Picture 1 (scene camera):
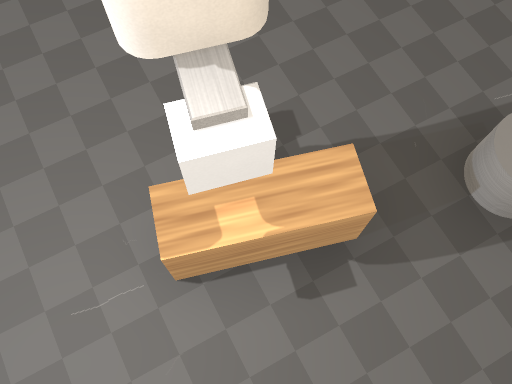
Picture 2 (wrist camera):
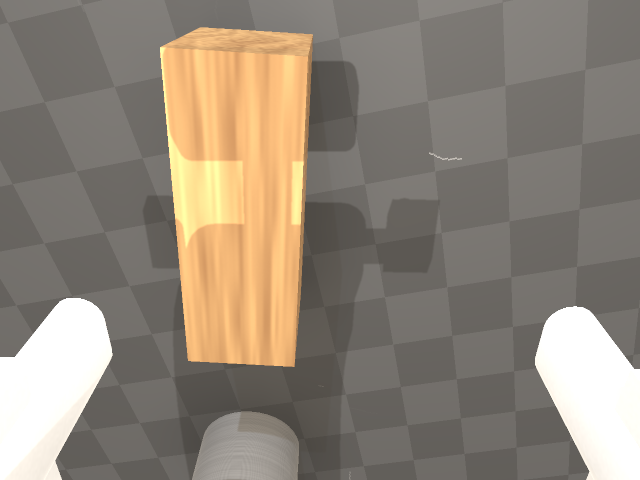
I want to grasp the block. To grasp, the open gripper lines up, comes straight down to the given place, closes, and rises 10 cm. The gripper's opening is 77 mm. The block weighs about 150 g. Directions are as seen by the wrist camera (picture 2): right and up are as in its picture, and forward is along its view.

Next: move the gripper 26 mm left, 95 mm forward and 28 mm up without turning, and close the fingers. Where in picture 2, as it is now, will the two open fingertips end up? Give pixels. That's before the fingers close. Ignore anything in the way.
[147, 207] and [356, 211]

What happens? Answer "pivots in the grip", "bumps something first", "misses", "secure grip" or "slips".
secure grip

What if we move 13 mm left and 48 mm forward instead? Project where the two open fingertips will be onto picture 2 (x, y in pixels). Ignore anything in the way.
[136, 299] and [415, 304]

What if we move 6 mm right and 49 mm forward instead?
[204, 299] and [482, 304]

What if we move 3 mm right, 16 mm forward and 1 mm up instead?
[155, 311] and [519, 318]

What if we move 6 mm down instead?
[109, 363] and [536, 371]

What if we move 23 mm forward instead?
[152, 312] and [493, 318]

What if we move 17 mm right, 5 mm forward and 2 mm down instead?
[209, 336] and [615, 343]
